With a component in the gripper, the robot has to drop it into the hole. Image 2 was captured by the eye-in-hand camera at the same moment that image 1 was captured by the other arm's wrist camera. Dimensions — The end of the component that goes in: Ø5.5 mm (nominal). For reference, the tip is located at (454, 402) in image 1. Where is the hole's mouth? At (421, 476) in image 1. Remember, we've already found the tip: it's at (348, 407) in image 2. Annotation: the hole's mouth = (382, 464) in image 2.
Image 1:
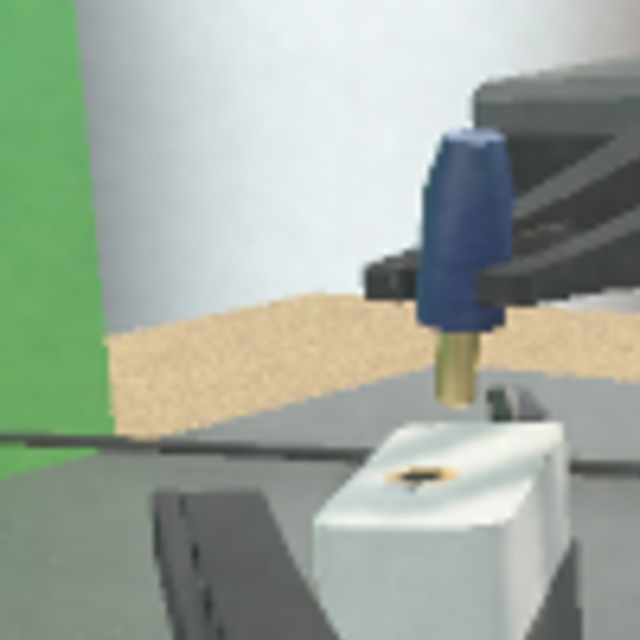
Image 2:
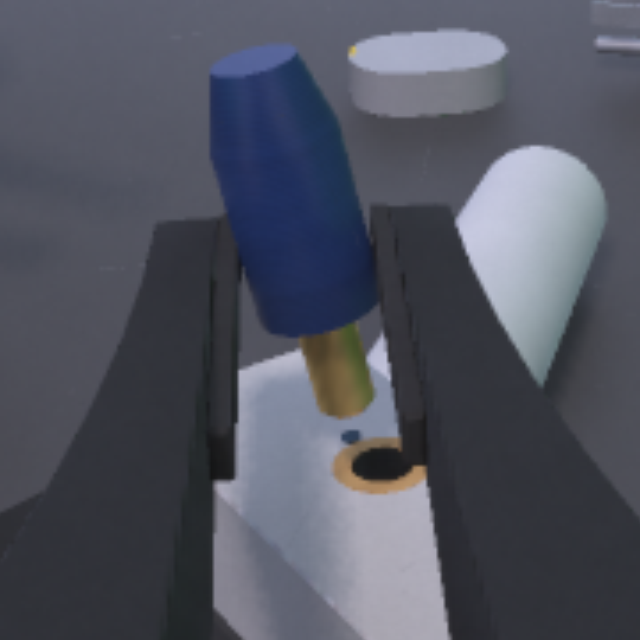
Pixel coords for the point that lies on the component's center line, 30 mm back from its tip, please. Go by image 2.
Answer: (267, 111)
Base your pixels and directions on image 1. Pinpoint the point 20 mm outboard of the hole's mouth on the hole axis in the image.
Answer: (412, 323)
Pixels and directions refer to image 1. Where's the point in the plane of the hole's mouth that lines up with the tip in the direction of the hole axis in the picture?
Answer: (458, 472)
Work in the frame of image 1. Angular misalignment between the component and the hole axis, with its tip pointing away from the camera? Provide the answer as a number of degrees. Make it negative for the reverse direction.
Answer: 8
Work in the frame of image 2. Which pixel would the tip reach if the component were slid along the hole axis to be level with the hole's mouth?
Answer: (354, 489)
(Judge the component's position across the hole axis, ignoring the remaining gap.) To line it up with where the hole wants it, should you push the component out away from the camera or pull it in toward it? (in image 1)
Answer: Pull in
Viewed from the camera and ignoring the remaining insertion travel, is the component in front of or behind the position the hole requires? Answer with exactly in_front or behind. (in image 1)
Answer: behind
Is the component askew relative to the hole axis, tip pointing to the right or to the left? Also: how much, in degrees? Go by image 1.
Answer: left, 6 degrees
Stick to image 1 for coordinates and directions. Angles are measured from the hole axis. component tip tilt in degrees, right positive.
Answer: -6
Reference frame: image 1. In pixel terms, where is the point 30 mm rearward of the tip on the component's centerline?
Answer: (469, 173)
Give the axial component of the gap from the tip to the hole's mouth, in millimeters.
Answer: 9.3 mm
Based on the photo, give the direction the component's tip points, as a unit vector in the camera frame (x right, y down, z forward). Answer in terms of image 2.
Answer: [0.19, 0.88, 0.43]
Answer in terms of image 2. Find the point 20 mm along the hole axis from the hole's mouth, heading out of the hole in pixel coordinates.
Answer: (372, 284)
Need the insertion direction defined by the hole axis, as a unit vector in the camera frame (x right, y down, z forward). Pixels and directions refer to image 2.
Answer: [0.02, 0.89, 0.45]
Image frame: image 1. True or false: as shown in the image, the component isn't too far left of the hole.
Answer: True
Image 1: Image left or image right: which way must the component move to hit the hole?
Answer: Image left
